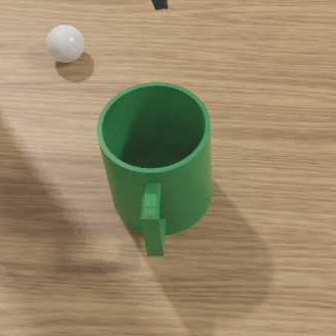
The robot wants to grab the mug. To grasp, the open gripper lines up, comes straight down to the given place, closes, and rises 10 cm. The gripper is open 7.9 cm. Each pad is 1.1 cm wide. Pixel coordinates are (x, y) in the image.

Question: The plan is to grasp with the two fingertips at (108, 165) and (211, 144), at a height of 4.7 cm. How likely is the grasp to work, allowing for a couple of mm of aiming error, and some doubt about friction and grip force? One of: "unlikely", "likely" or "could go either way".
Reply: unlikely
